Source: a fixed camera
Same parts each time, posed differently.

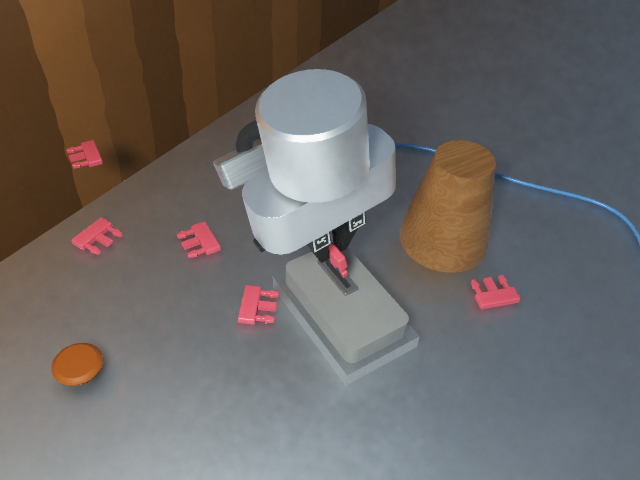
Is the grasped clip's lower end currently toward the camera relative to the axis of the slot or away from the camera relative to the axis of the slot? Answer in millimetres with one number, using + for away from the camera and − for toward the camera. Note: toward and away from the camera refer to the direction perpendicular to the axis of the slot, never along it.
2.9

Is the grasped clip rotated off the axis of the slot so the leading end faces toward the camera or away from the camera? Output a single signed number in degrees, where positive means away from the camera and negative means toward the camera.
9.6

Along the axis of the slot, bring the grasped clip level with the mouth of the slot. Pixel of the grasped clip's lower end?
(334, 270)

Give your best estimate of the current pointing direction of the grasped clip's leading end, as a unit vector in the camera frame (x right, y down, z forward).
[0.20, 0.57, 0.80]

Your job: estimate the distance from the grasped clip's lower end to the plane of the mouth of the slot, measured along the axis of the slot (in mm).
8.4 mm

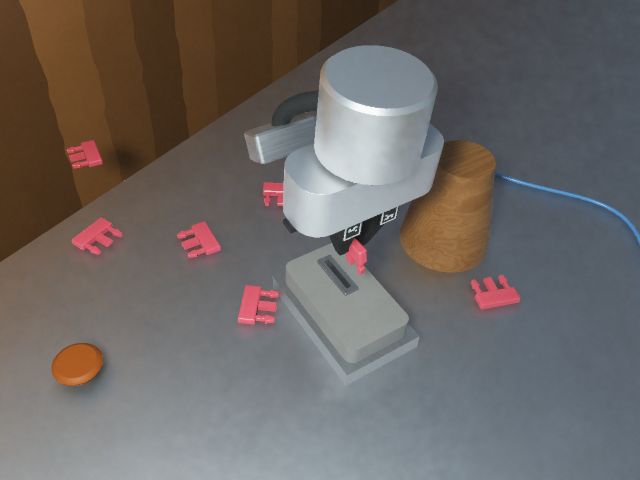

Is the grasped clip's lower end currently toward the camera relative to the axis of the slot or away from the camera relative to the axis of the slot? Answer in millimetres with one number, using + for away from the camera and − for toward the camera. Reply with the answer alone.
-12.5

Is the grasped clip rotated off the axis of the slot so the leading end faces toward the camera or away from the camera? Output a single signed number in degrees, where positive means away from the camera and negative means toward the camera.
2.9

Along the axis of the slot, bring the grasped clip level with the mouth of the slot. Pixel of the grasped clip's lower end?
(348, 285)

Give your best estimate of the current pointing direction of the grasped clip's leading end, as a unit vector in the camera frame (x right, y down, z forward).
[0.09, 0.66, 0.74]

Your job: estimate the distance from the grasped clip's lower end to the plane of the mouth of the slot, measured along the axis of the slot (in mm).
31.4 mm

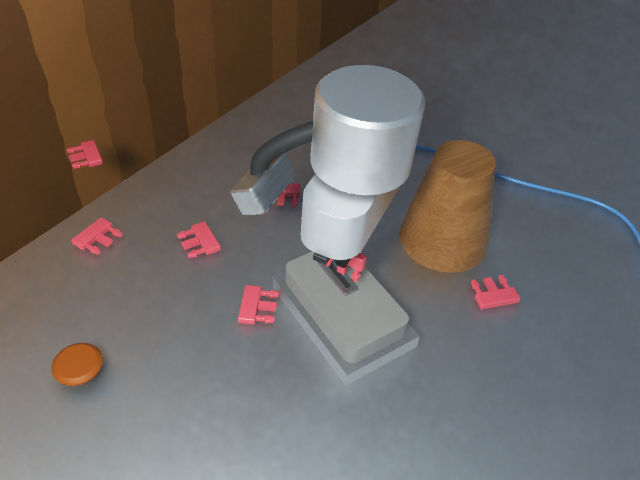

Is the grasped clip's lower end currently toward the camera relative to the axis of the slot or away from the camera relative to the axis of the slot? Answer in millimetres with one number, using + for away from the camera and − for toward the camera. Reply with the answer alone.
-4.6

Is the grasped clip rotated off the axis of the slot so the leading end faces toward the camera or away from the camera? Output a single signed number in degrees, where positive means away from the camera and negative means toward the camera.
0.0

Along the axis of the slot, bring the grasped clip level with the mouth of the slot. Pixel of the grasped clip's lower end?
(341, 277)

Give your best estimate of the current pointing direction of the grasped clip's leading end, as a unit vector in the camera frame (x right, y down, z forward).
[-0.07, 0.69, 0.72]

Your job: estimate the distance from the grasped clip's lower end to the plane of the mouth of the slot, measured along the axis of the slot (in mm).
8.0 mm

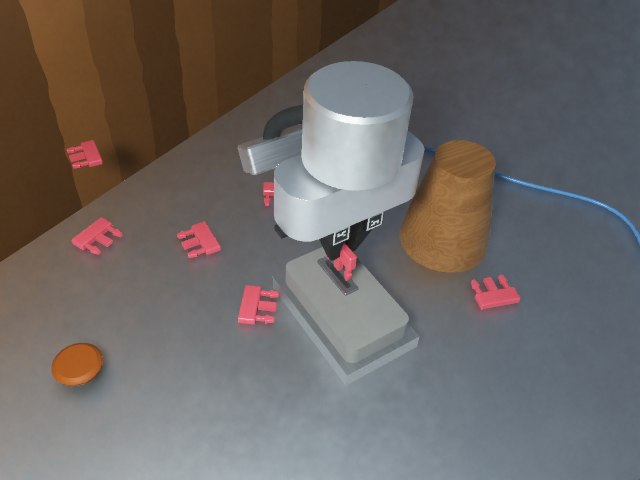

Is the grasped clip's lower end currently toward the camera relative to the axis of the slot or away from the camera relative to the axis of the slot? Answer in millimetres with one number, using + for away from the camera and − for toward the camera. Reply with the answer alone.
0.0

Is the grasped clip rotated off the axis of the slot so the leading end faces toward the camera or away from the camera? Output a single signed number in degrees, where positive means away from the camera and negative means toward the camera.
0.0

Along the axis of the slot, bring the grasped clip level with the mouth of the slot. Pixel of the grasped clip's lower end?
(337, 273)

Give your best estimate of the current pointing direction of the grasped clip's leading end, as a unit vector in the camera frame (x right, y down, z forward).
[-0.05, 0.69, 0.72]

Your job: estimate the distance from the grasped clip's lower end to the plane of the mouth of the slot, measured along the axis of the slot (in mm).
7.8 mm

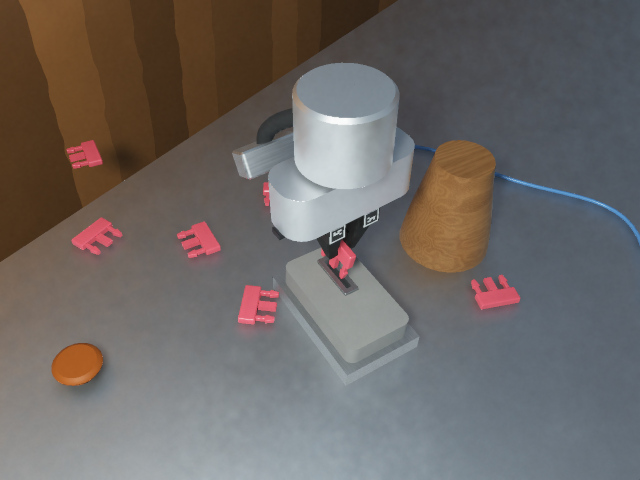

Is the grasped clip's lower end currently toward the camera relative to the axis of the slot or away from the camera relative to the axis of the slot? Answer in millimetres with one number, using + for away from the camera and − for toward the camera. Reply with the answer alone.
7.1

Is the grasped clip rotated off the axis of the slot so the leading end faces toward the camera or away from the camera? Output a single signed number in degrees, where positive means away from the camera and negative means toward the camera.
-1.2

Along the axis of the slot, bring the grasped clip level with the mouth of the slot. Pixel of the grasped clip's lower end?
(332, 267)

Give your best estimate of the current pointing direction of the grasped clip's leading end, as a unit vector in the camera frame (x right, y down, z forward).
[-0.19, 0.69, 0.70]

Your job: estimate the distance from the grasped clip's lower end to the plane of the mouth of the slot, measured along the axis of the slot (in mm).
2.2 mm

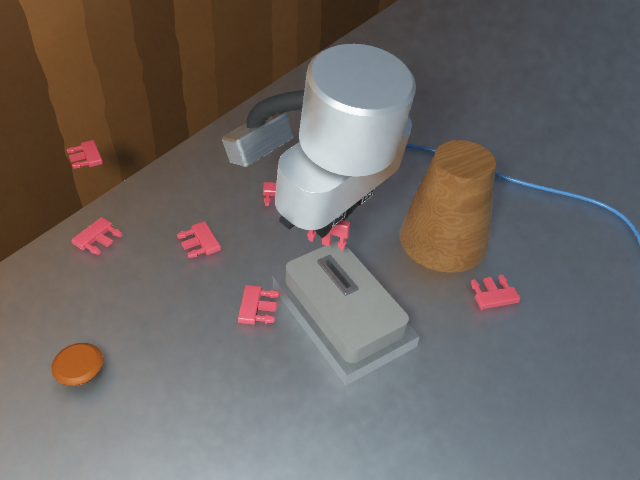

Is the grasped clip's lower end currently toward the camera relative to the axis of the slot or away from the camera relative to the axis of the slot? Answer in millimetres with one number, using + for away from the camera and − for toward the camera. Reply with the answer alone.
19.0

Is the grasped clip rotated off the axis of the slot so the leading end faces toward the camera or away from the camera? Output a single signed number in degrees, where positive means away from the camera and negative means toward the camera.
-0.6

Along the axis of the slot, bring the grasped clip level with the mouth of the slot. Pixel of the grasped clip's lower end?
(325, 256)

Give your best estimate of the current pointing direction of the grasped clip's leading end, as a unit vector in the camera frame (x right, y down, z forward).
[-0.01, 0.70, 0.71]

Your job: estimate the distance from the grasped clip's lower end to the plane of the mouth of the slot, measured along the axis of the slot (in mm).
17.0 mm

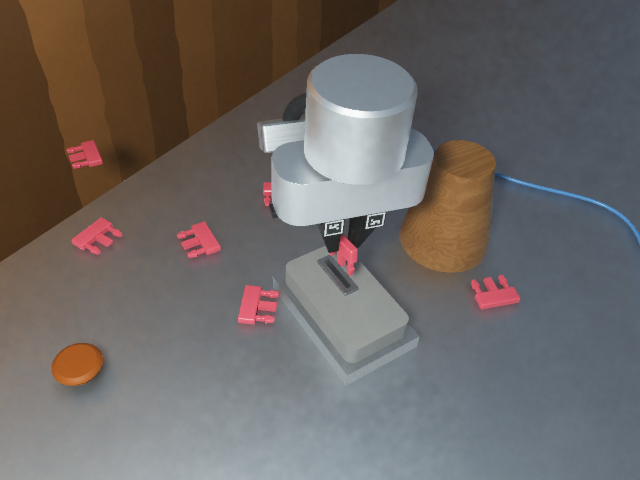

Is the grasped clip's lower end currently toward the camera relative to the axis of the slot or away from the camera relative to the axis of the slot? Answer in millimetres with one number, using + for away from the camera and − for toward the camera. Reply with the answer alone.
0.3

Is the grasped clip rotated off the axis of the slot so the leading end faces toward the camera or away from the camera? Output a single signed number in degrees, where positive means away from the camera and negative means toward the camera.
-2.9

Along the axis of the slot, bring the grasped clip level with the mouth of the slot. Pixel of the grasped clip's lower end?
(340, 273)

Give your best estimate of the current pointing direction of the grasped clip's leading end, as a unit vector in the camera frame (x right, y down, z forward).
[0.02, 0.73, 0.68]

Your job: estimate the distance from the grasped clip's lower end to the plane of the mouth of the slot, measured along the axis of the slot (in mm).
13.6 mm

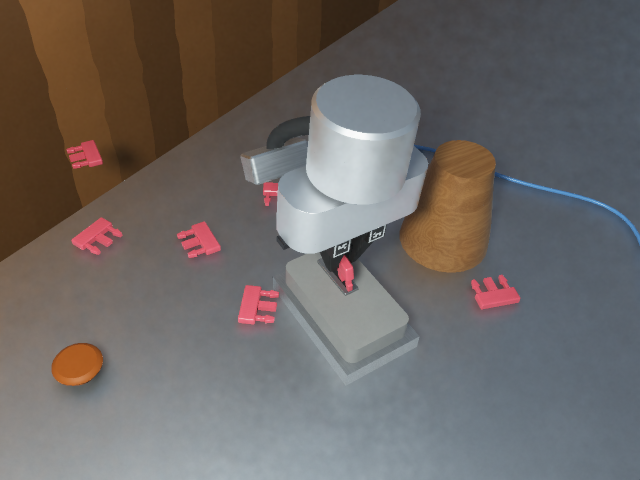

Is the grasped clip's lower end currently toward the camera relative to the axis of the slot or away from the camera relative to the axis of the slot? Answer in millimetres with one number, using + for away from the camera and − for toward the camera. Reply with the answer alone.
-6.4

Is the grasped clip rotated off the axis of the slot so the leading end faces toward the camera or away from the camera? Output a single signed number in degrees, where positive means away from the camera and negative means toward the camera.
-0.5

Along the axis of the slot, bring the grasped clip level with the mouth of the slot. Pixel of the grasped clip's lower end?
(342, 279)

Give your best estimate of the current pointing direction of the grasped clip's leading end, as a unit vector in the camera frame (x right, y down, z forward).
[0.10, 0.71, 0.70]

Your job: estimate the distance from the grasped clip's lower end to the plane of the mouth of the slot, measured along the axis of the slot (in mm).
1.8 mm
